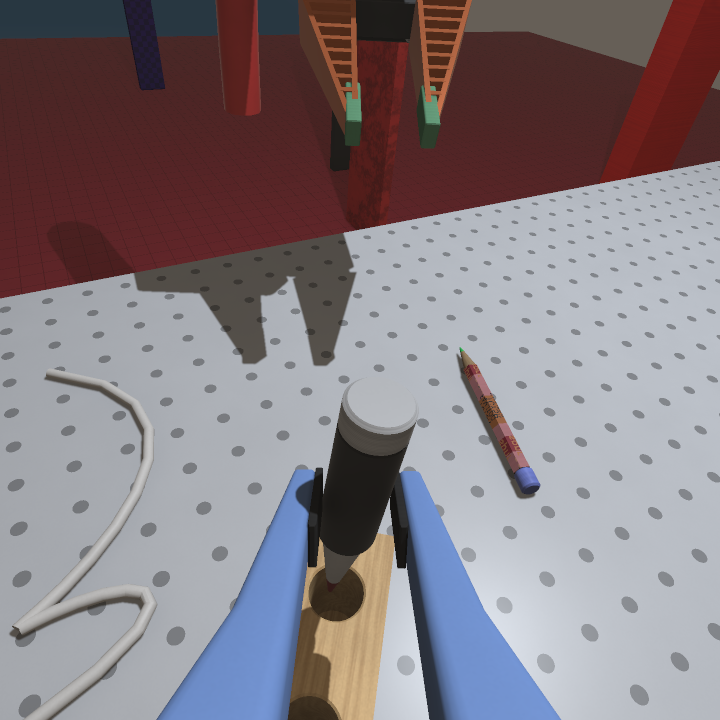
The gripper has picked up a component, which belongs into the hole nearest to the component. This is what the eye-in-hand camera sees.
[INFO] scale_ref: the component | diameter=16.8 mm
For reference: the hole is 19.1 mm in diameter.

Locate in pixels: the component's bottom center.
(330, 589)

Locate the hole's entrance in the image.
(336, 591)

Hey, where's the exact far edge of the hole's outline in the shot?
(338, 564)

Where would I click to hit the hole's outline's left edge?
(308, 588)

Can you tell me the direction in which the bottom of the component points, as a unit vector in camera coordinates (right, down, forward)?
[-0.16, 0.74, 0.65]

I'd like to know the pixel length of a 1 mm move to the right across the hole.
2.9

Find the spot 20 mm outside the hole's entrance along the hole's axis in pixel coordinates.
(339, 564)

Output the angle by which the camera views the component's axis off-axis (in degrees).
25 degrees

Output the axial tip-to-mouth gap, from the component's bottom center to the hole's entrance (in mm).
6.8 mm

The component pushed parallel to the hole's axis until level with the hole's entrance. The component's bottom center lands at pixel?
(329, 598)

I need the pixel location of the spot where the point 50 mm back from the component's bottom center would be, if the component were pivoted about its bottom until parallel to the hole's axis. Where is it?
(337, 507)

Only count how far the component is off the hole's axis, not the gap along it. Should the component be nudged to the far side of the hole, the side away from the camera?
Yes

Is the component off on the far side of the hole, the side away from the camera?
No

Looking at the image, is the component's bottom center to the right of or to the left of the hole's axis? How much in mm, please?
left, 2.1 mm

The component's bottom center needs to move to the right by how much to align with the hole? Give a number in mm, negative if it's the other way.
2.1

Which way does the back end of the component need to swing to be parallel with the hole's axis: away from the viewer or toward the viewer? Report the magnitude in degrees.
toward, 1 degree

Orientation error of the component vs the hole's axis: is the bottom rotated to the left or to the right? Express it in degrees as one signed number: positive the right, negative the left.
-5

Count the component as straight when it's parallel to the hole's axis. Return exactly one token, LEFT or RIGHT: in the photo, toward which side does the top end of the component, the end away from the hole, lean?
RIGHT
